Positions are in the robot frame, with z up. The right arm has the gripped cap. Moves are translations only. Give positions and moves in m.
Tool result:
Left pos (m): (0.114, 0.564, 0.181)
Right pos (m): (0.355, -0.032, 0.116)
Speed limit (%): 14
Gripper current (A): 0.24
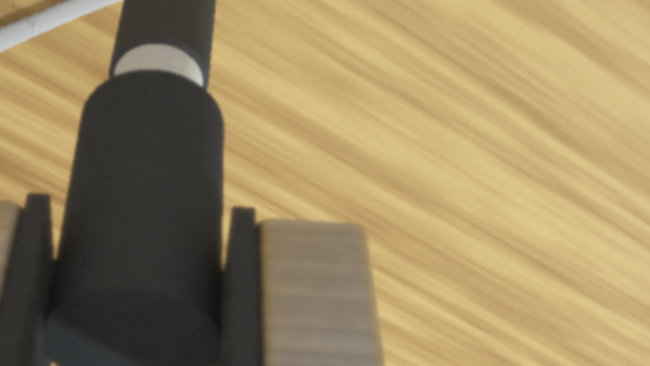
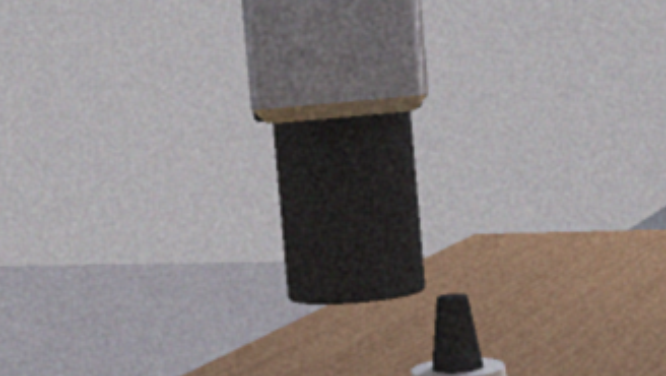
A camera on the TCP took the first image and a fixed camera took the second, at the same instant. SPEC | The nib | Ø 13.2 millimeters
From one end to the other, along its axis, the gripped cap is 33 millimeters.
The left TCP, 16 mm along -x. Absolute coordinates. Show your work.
Now at (0.114, 0.564, 0.181)
Move by (-0.016, 0.000, 0.000)
x: 0.114 - 0.016 = 0.098
y: 0.564 + 0.000 = 0.564
z: 0.181 + 0.000 = 0.181
Final answer: (0.098, 0.564, 0.181)
